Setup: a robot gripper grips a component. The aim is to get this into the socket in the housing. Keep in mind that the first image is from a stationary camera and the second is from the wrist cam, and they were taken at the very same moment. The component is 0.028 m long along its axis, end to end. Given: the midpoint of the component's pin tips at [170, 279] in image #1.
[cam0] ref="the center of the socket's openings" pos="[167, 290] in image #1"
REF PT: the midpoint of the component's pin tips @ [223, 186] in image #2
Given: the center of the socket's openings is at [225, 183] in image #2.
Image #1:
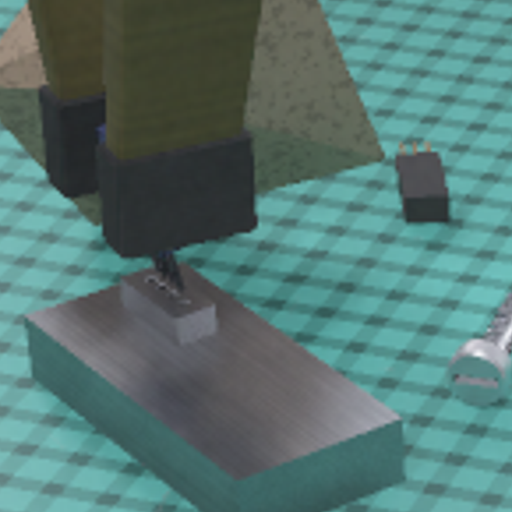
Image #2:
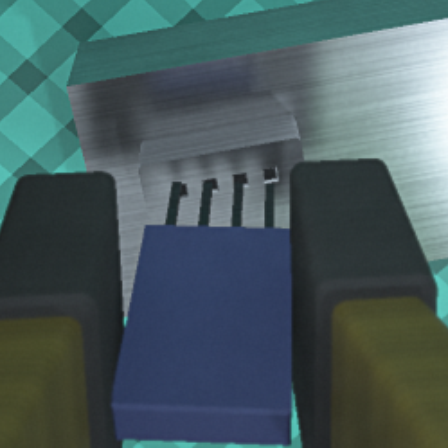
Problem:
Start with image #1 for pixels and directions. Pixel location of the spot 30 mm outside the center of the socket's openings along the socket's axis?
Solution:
[152, 133]
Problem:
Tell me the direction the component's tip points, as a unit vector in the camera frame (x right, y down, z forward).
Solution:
[0.20, 0.78, 0.59]
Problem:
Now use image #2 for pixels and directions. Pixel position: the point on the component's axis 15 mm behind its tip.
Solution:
[213, 297]
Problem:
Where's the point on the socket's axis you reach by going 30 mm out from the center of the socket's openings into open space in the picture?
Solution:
[241, 393]
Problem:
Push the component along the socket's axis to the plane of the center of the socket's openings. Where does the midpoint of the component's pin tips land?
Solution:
[222, 176]
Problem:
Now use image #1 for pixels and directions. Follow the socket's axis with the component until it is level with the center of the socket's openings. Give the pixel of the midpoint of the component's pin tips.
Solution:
[171, 289]
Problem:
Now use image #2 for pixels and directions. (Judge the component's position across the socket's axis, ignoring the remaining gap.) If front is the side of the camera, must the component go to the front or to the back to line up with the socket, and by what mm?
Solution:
To the back, 0.9 mm.
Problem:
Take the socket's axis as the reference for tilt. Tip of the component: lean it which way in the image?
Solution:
Left
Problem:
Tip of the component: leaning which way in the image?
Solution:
Right
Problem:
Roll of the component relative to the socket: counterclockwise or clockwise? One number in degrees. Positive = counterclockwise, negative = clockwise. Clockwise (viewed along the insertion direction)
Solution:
-8.4
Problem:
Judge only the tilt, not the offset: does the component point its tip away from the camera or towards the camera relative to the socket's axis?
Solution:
Towards
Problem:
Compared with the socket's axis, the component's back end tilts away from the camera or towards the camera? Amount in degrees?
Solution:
9.9° away
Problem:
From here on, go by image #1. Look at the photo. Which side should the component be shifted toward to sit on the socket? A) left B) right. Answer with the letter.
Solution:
A
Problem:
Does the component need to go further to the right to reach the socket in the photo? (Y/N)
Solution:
N
